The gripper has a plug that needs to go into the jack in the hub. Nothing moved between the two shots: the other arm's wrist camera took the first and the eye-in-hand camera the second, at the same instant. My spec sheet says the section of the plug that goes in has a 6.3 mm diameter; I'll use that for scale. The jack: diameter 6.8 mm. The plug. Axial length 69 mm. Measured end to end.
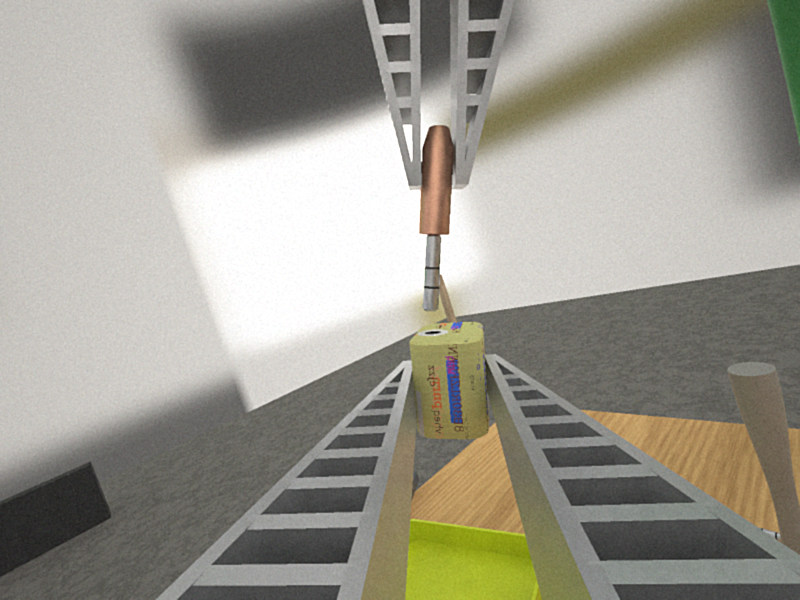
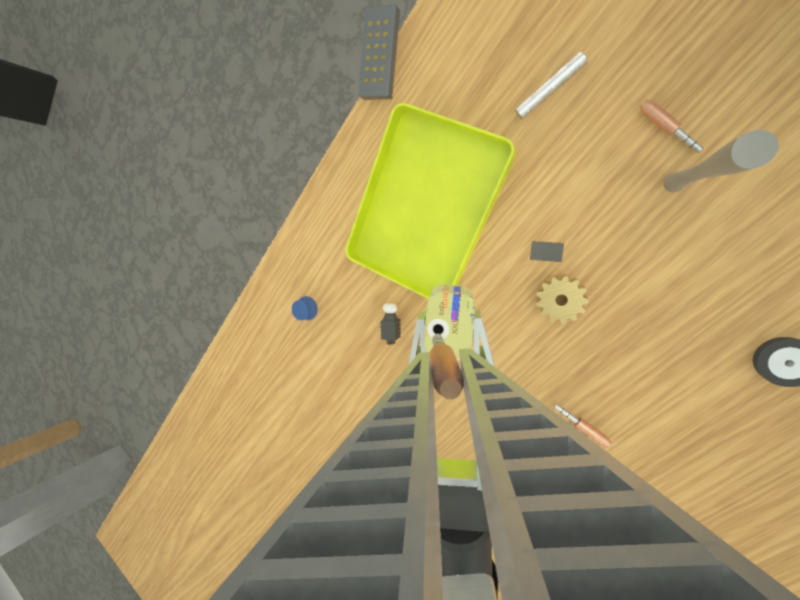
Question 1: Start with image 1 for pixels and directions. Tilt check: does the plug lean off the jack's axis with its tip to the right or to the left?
left

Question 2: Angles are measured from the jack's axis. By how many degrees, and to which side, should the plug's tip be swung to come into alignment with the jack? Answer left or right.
7 degrees, right

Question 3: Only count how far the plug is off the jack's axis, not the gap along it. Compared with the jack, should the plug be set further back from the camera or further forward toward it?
Further back
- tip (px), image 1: (430,310)
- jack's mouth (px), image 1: (432,332)
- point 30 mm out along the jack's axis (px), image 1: (426,259)
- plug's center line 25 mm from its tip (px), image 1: (433,247)
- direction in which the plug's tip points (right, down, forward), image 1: [-0.04, 0.99, 0.11]
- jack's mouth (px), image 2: (438,329)
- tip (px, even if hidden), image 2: (437,339)
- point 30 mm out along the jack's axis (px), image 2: (434,344)
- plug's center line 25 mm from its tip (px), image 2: (441,352)
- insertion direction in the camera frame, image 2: [0.16, -0.18, 0.97]
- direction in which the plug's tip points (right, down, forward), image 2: [0.03, -0.16, 0.99]
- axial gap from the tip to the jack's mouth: 9.5 mm
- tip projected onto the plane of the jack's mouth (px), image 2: (438,334)
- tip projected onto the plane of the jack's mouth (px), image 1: (432,334)
